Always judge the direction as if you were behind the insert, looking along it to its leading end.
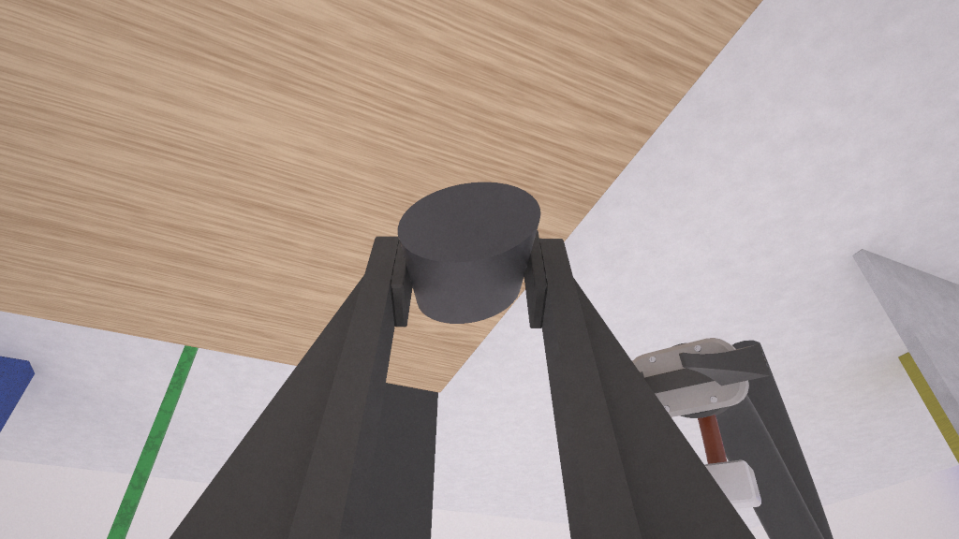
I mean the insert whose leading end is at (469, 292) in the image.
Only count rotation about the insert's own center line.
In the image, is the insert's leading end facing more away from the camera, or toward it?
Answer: away
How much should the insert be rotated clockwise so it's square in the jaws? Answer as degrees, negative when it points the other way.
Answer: 13
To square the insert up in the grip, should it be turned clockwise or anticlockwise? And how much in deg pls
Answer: clockwise, 13°
